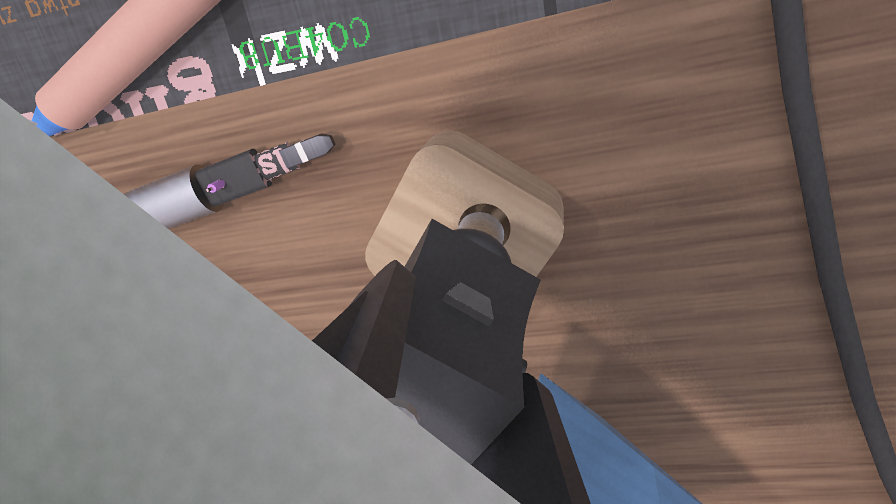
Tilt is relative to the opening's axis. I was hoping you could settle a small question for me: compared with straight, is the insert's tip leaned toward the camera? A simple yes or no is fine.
Yes
